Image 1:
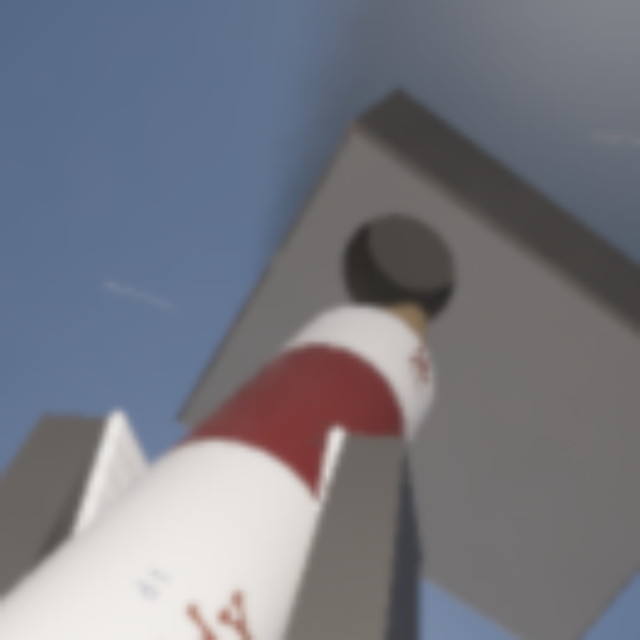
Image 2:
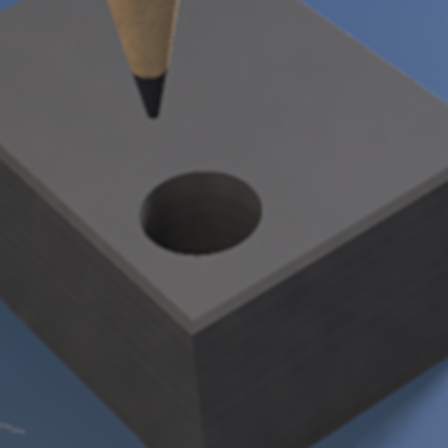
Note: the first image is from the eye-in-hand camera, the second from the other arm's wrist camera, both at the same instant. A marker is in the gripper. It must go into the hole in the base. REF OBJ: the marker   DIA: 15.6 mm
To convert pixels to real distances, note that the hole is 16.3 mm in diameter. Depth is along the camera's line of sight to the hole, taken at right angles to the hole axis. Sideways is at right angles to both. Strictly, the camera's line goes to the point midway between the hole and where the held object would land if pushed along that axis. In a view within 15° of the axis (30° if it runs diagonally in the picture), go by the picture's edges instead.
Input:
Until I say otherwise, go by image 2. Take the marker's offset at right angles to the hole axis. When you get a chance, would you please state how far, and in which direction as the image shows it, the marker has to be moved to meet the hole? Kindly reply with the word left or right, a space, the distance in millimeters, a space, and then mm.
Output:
right 4.7 mm

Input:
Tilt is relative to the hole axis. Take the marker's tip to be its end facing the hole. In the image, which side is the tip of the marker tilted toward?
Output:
Left

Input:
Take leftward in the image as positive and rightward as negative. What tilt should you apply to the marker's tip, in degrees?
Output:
-2°

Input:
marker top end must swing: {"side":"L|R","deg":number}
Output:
{"side":"L","deg":2}

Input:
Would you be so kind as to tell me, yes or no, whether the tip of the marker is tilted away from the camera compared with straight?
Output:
Yes

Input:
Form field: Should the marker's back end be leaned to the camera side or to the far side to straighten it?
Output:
The back end should be leaned 3° to the far side.

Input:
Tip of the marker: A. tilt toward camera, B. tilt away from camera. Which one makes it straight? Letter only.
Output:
A

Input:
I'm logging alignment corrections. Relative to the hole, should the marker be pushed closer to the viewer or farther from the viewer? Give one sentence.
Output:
It should be pushed closer to the viewer.

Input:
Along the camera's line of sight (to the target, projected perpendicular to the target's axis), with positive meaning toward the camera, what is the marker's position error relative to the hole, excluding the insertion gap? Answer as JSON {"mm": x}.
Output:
{"mm": -2.7}
